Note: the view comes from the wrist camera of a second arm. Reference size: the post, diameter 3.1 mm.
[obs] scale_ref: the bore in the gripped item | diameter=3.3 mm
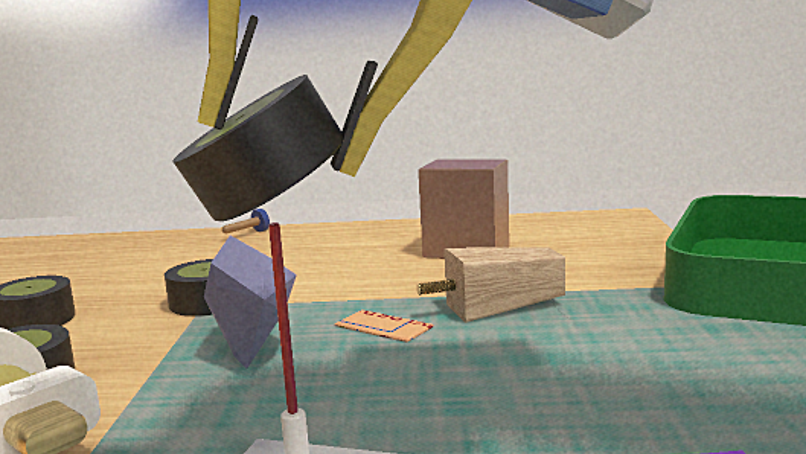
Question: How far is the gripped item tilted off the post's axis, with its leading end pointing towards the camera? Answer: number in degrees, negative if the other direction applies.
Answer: -1
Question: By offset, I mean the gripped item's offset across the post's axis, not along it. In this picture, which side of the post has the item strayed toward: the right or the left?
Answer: It has strayed toward the right.
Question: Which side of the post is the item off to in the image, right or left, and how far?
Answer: Right, 2.7 mm
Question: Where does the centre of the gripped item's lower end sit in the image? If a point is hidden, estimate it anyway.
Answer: (279, 178)
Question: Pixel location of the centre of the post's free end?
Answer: (273, 223)
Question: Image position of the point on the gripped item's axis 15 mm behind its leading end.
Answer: (248, 130)
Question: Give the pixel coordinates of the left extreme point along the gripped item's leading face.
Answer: (214, 219)
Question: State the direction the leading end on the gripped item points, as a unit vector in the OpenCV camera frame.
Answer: [0.52, 0.80, 0.30]
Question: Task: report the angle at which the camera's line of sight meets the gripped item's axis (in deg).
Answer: 80°
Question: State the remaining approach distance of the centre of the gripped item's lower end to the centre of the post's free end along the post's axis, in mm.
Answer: 12.2 mm
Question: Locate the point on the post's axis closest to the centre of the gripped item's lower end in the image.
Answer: (269, 179)
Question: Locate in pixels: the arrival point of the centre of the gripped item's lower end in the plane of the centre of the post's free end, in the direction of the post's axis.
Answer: (283, 222)
